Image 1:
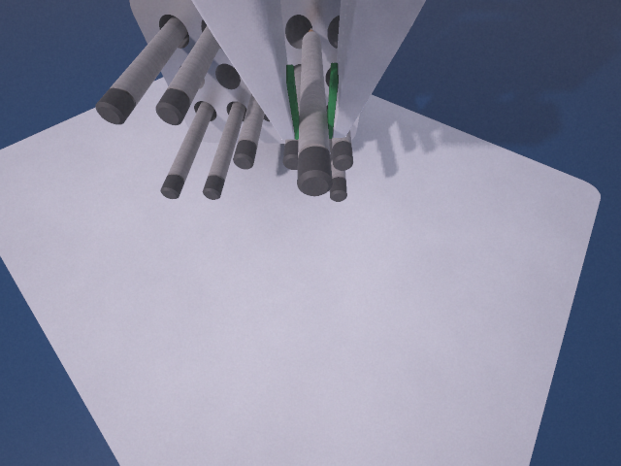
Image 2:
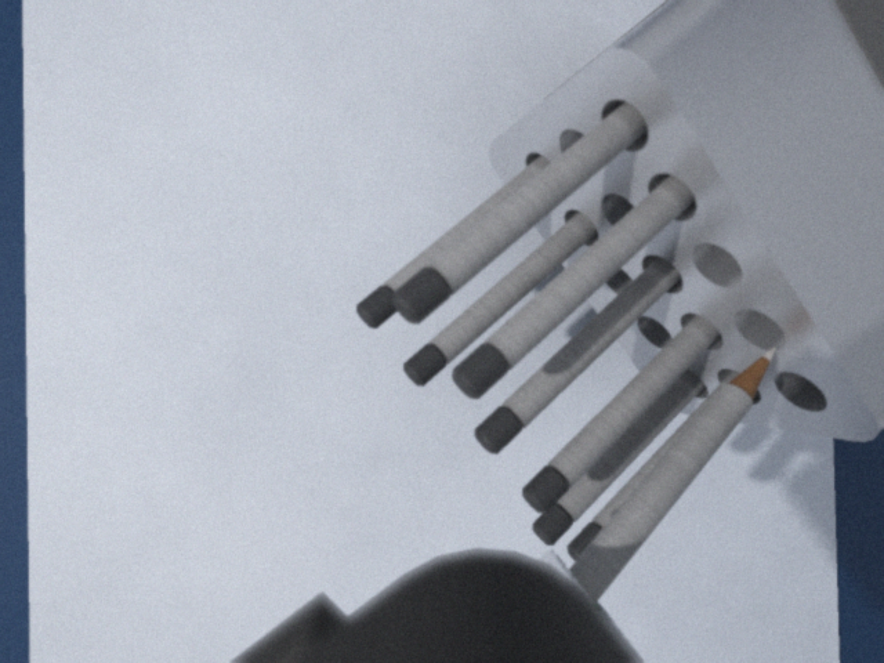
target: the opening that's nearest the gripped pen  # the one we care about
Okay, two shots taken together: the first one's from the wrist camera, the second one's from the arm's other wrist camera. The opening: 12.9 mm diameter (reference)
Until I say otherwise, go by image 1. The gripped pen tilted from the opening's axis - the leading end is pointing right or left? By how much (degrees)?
Left, 1°
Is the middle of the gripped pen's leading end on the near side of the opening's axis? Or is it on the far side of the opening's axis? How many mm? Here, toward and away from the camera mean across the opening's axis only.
Near side, 2 mm
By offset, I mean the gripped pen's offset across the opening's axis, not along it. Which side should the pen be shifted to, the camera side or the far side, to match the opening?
The far side, 2 mm.
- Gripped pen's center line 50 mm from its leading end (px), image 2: [649, 503]
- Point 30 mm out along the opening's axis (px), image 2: [679, 414]
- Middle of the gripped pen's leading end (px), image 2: [774, 348]
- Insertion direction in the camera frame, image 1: [0.03, -0.85, 0.53]
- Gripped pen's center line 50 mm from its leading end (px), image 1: [312, 80]
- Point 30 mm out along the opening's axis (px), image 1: [295, 63]
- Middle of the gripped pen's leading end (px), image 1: [311, 29]
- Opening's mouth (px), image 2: [759, 330]
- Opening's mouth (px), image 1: [299, 32]
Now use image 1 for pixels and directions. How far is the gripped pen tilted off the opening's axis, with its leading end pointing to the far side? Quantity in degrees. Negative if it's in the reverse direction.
3
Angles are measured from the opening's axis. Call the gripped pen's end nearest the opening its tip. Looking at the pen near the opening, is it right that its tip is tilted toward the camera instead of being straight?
No
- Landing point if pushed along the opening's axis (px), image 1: [311, 29]
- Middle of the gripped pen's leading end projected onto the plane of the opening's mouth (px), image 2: [775, 348]
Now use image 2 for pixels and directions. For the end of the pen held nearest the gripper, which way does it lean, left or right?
right
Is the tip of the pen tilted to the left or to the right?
The tip is tilted to the left.
